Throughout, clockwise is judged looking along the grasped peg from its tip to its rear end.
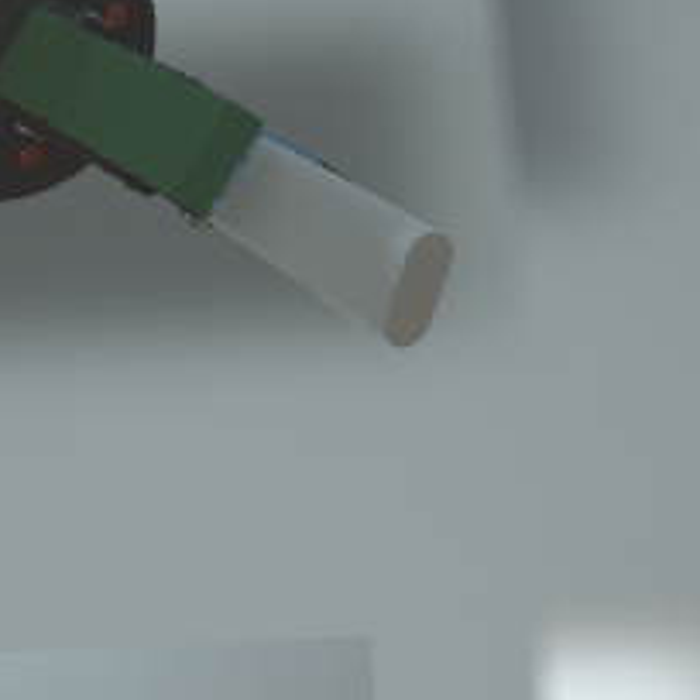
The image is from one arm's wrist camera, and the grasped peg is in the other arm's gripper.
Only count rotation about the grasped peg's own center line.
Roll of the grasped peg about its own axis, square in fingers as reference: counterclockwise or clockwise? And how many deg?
19.1 degrees counterclockwise
